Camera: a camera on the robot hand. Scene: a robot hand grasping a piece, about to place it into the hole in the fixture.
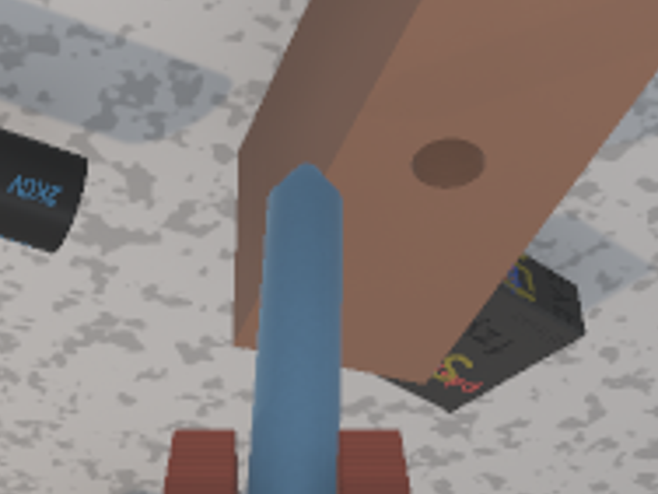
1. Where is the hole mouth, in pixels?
[448, 164]
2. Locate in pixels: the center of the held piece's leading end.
[306, 171]
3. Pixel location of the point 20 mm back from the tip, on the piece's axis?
[300, 325]
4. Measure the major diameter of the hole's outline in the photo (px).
74
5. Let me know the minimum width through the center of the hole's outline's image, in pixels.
49
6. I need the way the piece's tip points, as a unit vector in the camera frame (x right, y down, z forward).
[0.04, -0.67, 0.74]
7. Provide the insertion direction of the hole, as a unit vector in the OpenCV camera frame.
[0.00, -0.70, 0.72]
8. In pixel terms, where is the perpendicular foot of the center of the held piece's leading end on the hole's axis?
[453, 204]
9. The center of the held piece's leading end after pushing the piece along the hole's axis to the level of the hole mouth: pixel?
[306, 130]
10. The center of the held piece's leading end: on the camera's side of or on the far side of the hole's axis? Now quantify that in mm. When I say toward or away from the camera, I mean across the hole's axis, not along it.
6.8 mm to the camera's side
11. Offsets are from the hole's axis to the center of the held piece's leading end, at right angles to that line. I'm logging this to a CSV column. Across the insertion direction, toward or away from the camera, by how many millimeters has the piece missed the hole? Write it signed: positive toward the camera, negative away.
6.8
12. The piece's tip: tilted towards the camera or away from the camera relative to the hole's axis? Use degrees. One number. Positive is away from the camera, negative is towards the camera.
2
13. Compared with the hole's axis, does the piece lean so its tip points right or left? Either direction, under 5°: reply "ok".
ok
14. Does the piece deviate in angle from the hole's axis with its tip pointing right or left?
right
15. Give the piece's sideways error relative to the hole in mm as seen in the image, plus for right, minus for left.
-15.1 mm
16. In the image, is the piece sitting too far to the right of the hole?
No
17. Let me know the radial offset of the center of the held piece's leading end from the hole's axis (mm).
16.6
